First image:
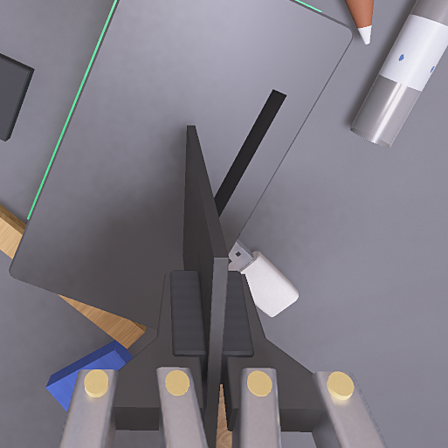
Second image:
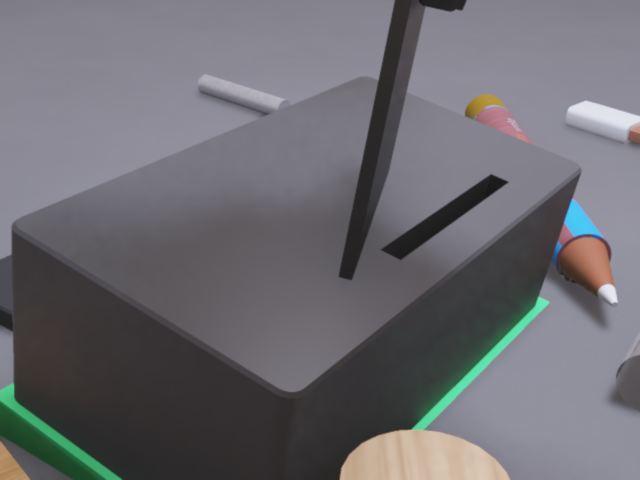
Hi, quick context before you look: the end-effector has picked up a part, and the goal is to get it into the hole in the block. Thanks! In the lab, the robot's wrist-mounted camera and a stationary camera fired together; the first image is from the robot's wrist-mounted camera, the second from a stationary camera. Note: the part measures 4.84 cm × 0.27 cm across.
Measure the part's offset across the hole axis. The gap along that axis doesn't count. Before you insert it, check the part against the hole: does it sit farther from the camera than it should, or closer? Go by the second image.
Closer

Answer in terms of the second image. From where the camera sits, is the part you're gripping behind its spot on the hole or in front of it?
In front

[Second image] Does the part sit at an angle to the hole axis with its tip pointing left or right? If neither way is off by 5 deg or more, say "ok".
ok

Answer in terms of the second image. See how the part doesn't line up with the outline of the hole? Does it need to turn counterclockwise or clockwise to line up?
clockwise

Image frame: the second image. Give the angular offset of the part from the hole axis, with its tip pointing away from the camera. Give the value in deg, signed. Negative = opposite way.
0

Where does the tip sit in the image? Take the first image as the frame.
[188, 193]

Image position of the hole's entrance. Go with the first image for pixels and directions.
[242, 161]

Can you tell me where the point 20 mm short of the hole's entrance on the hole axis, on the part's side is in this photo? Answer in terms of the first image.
[254, 188]

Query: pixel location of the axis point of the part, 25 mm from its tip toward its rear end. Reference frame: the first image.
[194, 233]

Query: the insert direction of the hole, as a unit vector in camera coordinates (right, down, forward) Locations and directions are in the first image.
[0.01, -0.34, 0.94]

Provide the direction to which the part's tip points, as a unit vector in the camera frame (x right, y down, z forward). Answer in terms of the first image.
[0.01, -0.34, 0.94]

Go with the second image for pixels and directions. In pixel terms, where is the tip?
[366, 219]

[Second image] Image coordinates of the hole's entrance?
[450, 212]

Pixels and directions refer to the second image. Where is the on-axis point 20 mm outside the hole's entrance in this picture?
[472, 131]

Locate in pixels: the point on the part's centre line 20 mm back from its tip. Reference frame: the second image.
[384, 134]

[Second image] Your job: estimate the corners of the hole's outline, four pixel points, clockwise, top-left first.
[380, 249], [491, 173], [509, 181], [400, 260]

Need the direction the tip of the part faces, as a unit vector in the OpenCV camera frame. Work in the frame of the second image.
[-0.16, 0.84, 0.52]

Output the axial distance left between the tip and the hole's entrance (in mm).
0.2

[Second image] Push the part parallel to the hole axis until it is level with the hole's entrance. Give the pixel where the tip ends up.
[366, 219]

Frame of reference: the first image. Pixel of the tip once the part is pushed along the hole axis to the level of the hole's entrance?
[188, 193]
